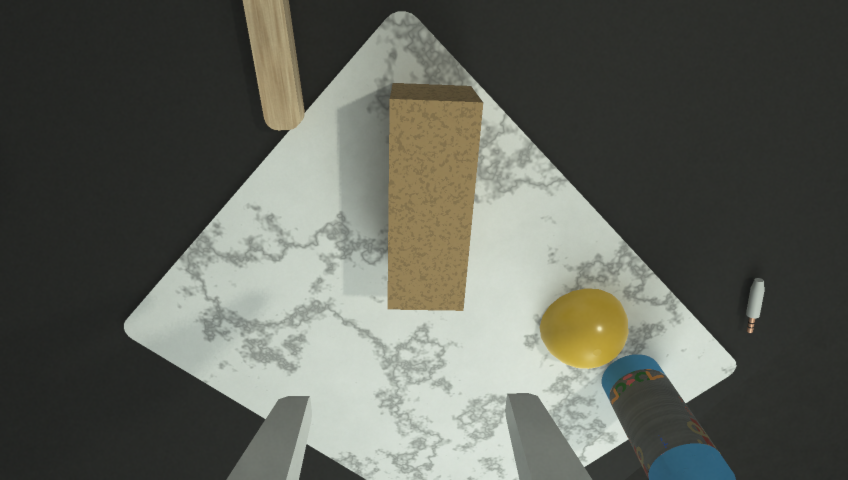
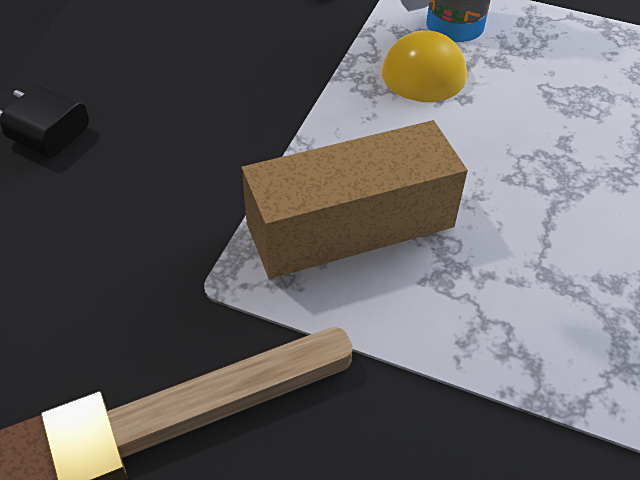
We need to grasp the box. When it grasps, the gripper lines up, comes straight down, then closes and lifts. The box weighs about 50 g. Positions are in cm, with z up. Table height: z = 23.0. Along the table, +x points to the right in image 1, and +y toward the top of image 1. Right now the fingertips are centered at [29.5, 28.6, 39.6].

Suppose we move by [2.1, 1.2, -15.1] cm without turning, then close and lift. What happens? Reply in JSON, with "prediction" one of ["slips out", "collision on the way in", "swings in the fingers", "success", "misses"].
{"prediction": "collision on the way in"}

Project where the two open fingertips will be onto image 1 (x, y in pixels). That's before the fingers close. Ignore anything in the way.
[400, 170] and [495, 170]

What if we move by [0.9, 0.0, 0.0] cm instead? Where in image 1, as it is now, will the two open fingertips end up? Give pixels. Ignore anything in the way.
[345, 404] and [539, 401]

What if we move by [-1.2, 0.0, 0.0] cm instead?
[263, 405] and [459, 403]

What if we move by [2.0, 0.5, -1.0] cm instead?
[391, 361] and [575, 359]
